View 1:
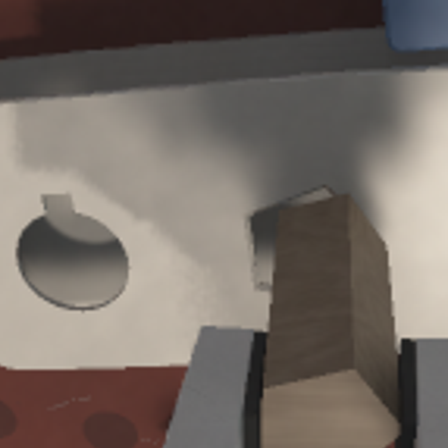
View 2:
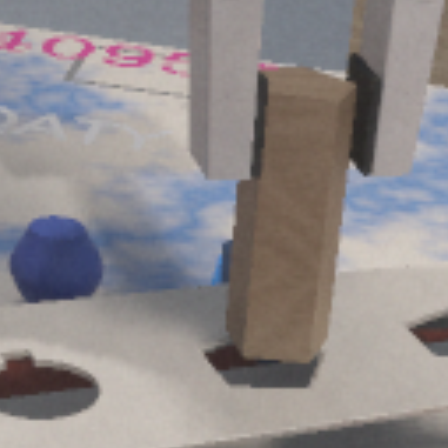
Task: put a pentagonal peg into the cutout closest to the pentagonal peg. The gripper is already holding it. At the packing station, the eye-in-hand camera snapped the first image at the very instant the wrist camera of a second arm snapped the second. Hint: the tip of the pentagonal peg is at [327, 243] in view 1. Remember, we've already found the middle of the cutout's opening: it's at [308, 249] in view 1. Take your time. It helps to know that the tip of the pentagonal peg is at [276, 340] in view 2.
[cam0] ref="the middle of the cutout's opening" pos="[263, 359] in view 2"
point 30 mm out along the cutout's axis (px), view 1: [302, 341]
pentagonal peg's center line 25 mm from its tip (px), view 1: [326, 315]
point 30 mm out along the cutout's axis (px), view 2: [276, 226]
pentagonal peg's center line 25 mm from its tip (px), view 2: [287, 229]
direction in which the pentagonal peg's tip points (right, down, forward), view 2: [-0.14, 0.84, 0.52]
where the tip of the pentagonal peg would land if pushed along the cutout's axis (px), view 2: [275, 351]
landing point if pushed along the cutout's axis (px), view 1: [327, 236]

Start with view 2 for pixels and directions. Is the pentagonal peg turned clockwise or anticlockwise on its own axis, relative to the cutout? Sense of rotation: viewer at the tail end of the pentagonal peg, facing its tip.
clockwise

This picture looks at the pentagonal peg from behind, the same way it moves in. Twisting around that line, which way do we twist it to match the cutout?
Counterclockwise.

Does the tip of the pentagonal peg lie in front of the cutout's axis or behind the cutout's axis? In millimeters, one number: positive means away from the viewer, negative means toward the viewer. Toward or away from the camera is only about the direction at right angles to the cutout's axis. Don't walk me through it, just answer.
4.1

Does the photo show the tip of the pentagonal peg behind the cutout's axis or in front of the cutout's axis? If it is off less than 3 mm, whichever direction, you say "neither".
behind

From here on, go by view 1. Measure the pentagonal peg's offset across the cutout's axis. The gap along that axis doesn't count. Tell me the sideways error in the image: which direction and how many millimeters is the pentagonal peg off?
Right, 3.5 mm

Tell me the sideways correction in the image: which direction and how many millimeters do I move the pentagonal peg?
Left, 3.5 mm

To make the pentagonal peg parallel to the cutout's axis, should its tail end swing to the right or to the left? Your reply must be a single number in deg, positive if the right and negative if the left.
-1
